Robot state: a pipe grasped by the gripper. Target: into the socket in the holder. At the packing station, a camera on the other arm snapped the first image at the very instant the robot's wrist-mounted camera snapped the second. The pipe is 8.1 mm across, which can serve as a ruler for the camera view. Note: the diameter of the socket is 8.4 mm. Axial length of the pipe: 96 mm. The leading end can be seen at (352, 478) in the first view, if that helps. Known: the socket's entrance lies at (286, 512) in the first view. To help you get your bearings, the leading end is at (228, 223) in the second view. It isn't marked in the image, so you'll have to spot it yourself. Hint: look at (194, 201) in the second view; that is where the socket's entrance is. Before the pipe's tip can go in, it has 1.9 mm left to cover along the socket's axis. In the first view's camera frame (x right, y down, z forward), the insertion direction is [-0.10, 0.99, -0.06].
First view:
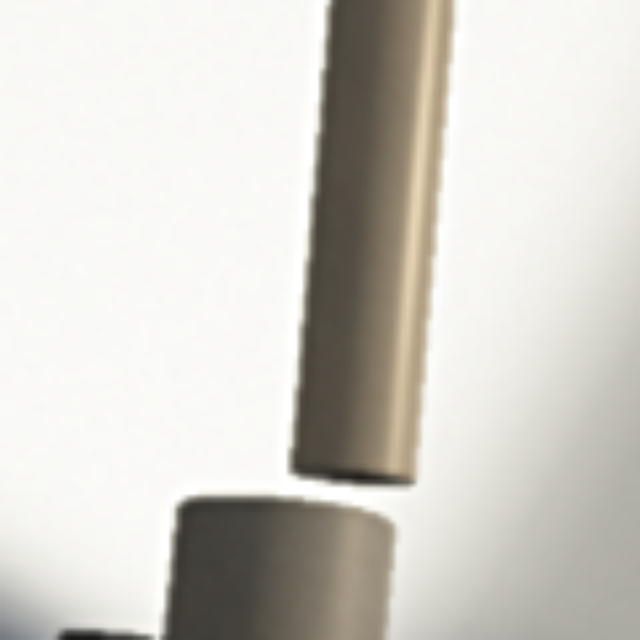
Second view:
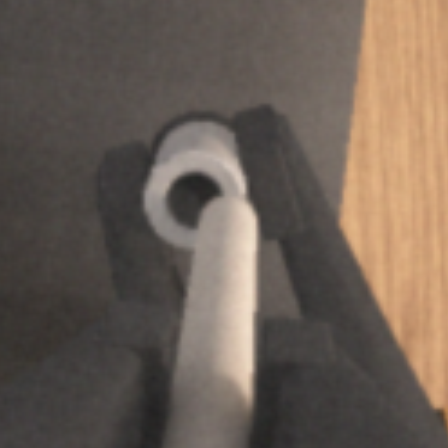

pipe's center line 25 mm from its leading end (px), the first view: (385, 81)
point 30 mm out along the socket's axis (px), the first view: (331, 55)
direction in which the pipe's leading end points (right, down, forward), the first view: [-0.08, 1.00, -0.02]
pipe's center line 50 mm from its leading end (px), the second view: (217, 336)
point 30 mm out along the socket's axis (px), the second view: (184, 249)
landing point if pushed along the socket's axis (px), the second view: (228, 221)
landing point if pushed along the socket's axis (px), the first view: (349, 508)
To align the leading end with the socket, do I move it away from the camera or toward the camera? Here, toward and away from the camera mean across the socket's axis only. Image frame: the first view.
away
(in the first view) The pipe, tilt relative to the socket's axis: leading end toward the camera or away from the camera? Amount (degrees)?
away, 2°
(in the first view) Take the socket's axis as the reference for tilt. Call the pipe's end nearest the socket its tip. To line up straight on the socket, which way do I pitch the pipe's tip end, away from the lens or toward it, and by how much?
Toward the lens, 2°
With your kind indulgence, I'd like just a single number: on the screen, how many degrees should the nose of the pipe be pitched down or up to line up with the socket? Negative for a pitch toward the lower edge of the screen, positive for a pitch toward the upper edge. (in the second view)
-2°
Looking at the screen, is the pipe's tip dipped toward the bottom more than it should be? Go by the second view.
No
